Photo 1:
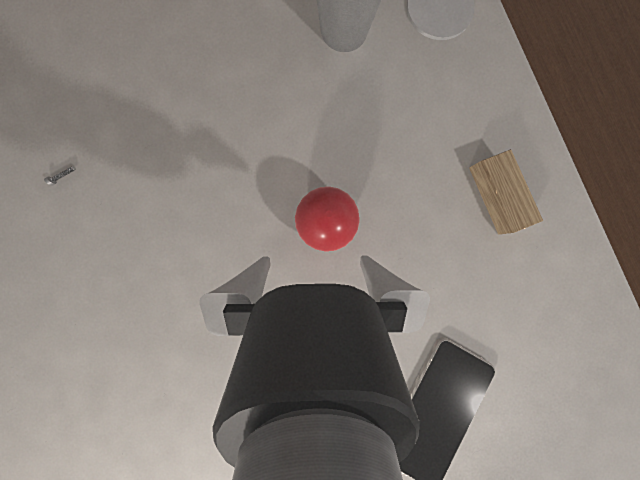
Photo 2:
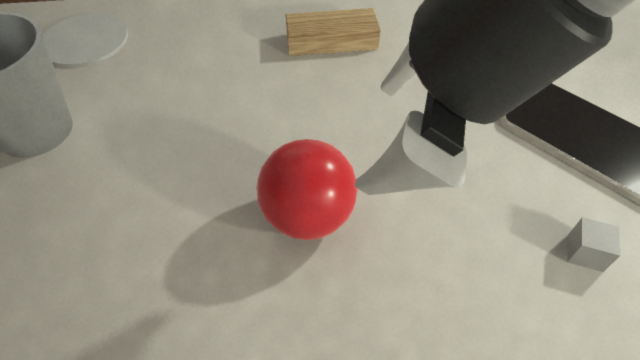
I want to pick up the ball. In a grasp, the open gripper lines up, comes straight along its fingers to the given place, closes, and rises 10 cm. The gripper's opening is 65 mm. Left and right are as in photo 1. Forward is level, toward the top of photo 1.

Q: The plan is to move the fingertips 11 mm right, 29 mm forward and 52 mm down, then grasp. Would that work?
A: No.

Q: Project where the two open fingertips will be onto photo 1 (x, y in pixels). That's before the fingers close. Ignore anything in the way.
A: (292, 229) and (360, 228)

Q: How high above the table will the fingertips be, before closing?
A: 59 mm

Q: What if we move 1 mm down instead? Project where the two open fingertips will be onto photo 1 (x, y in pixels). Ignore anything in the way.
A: (270, 261) and (360, 260)

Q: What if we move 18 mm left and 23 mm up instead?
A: (234, 262) and (339, 261)

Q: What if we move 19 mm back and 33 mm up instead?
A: (258, 296) and (371, 295)

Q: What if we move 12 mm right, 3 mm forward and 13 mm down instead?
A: (288, 257) and (372, 256)

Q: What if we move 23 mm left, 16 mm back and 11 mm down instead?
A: (241, 283) and (327, 281)

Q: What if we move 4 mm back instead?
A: (270, 266) and (360, 265)

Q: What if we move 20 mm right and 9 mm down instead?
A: (298, 261) and (383, 260)

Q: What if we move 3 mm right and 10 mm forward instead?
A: (275, 247) and (364, 246)
